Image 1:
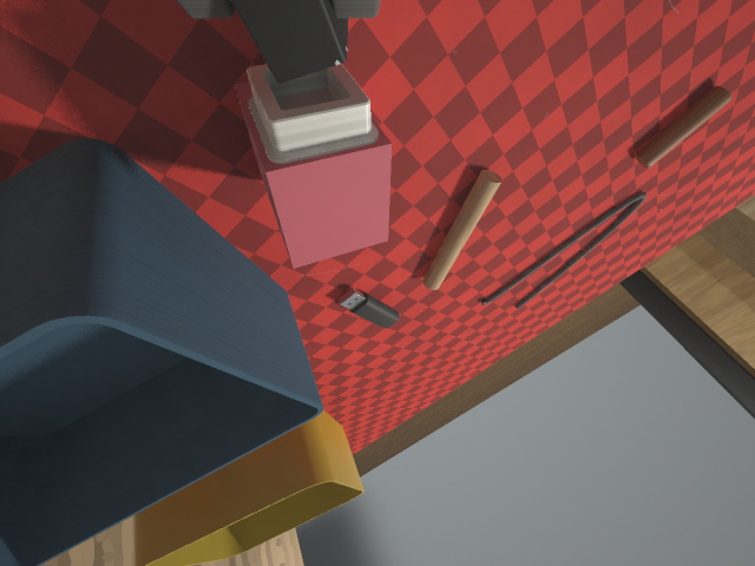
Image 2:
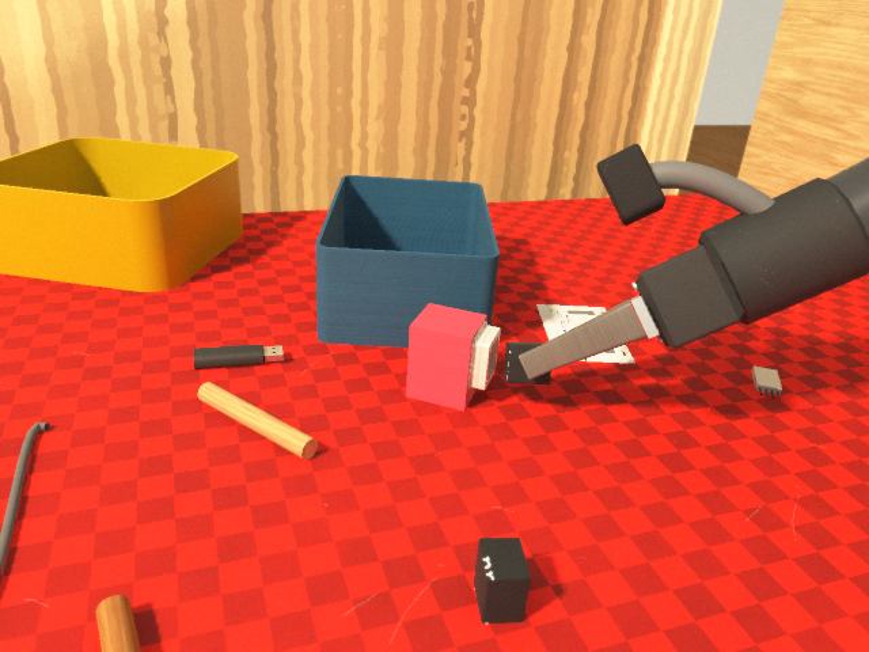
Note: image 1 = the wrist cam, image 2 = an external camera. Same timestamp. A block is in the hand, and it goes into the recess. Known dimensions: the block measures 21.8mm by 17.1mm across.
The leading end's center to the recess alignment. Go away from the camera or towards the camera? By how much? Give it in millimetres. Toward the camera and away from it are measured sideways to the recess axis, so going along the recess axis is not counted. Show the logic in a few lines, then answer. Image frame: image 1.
Image 1: leading end at (314, 46), recess at (305, 83)
Image 2: leading end at (506, 361), recess at (492, 359)
Let g be the gap along the axis, d the offset away from image 1's camera, and s the offset to the right in image 1
s ≈ 3.4 mm
In image 1 it looks 7.5 mm out along the axis: 0.91 g + 0.41 d - 0.01 s = 7.5
In image 2 it looks -0.2 mm across the axis (down is positive): 0.95 d + 0.3 s = -0.2
Solving: g = 8.9 mm, d = -1.3 mm
Answer: 1.3 mm away

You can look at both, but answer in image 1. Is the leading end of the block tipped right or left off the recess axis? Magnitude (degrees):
18° right

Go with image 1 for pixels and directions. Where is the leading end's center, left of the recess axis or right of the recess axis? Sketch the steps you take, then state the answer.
Leading end at (314, 46), recess at (305, 83)
Gap along the axis ≈ 8.8 mm
Pushed straight in, it lands at (318, 84)
Its miss has a component of 13.3 px right
Scale that way ≈ 3.92 px/mm
Offset = 13.3 / 3.92 = 3.4 mm
Answer: right

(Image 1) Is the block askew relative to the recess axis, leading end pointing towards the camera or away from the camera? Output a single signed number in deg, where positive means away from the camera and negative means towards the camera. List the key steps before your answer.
If it were straight, the block would be seen about 70° from end-on
It's seen about 66° from end-on
Its back end leans 70 - 66 = 4° towards the camera, so its leading end points away from the camera
Answer: 4

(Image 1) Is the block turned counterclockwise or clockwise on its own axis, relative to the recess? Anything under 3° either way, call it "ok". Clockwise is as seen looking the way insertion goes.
clockwise

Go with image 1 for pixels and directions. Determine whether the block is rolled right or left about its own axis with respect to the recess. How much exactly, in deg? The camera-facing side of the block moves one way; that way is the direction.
22° left

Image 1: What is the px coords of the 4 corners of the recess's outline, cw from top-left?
(262, 70), (325, 60), (352, 97), (281, 111)

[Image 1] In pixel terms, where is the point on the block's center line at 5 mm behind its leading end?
(304, 23)

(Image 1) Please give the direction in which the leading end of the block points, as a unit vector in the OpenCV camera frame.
[0.29, 0.45, 0.84]

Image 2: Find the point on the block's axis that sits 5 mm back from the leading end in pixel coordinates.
(515, 362)

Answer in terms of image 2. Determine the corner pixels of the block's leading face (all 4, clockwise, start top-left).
(506, 341), (509, 344), (507, 383), (503, 378)

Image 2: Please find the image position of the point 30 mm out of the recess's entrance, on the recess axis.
(543, 370)

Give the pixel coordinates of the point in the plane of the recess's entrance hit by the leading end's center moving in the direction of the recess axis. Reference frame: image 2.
(491, 358)

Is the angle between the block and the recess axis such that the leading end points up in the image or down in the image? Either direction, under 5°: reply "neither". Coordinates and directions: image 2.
down

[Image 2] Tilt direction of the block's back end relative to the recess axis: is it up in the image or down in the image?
up

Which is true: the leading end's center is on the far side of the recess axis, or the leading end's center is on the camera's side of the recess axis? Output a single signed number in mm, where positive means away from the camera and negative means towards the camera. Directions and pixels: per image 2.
-3.6
